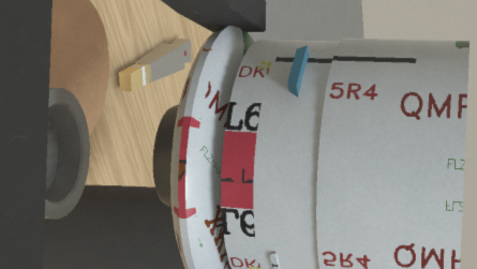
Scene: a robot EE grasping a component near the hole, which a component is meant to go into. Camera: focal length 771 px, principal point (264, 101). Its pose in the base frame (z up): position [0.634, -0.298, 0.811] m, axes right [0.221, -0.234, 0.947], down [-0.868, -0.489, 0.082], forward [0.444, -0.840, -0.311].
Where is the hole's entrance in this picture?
(60, 153)
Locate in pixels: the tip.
(171, 155)
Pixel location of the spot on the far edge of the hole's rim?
(82, 153)
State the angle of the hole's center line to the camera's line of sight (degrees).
61.4
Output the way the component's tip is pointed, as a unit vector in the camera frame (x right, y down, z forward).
[-0.97, -0.04, 0.25]
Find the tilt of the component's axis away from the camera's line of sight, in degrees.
68.9
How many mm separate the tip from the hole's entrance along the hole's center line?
28.6 mm
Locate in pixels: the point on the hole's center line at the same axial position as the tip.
(176, 154)
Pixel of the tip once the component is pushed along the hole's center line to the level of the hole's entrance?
(53, 153)
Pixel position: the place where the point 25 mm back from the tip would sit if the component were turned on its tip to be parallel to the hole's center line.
(282, 156)
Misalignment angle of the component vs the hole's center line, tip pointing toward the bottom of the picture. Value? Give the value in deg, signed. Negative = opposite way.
-2.7
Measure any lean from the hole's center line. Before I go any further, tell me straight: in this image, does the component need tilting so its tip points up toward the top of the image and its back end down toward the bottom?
No
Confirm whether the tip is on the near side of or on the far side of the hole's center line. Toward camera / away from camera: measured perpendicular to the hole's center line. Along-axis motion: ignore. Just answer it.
near side
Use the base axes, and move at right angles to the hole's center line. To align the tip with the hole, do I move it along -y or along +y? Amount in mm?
2.5 mm -y
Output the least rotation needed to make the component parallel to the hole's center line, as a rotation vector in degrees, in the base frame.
[-1, 3, 0]
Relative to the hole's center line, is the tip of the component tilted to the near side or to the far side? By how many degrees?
0.5° to the far side
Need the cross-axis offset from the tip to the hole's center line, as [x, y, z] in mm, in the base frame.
[1.3, -2.5, -0.2]
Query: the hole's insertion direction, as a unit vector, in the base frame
[-0.11, 0.03, -0.99]
